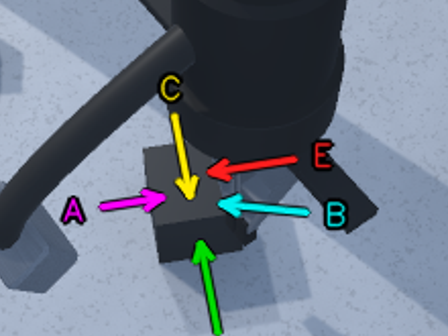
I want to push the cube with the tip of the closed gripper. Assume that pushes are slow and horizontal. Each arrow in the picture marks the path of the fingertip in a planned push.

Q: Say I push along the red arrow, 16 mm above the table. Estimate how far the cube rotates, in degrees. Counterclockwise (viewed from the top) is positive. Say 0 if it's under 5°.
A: 20

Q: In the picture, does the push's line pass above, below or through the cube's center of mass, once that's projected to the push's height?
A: Above it

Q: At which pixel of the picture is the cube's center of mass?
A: [193, 200]

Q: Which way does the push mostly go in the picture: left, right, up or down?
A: left
